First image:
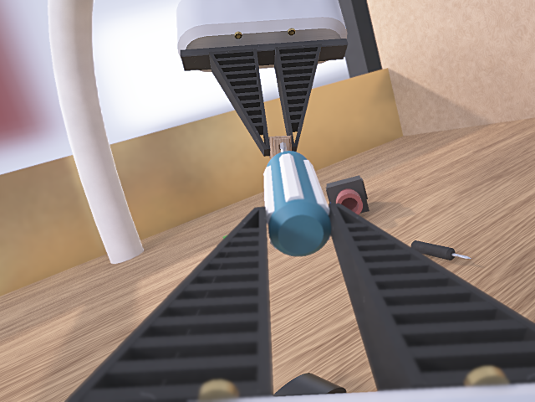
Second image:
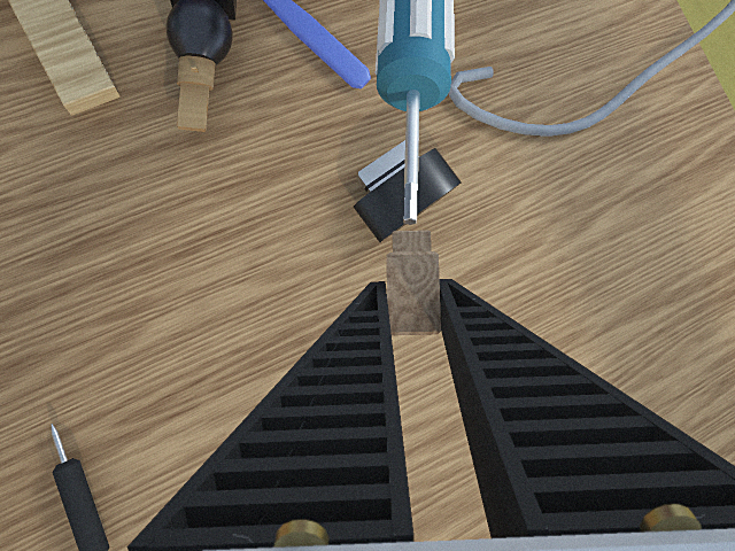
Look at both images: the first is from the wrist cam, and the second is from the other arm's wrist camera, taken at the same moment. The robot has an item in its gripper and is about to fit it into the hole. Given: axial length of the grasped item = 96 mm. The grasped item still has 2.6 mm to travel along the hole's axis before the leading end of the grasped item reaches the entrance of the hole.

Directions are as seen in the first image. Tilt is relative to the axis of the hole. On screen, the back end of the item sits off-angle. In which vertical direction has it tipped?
Down
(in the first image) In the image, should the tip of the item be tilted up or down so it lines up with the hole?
down
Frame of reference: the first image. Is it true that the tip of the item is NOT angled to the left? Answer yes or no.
yes
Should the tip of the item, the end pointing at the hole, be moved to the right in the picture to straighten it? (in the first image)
No
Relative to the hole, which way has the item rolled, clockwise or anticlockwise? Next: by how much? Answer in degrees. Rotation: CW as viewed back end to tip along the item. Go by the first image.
Unclear from this view: somewhere between 28.0° clockwise and 9.0° anticlockwise. I'd look again from closer, or from another side.
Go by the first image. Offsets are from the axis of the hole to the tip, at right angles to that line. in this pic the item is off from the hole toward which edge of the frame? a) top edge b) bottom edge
a
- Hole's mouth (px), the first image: (282, 147)
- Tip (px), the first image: (282, 144)
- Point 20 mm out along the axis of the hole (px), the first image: (286, 146)
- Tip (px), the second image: (410, 222)
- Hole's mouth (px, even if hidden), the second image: (410, 233)
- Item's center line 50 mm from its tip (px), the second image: (414, 63)
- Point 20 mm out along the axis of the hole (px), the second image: (408, 153)
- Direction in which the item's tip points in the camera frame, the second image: [-0.05, 0.92, -0.39]
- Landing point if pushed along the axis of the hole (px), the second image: (410, 233)
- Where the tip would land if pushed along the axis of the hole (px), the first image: (282, 144)
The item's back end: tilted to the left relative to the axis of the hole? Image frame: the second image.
No
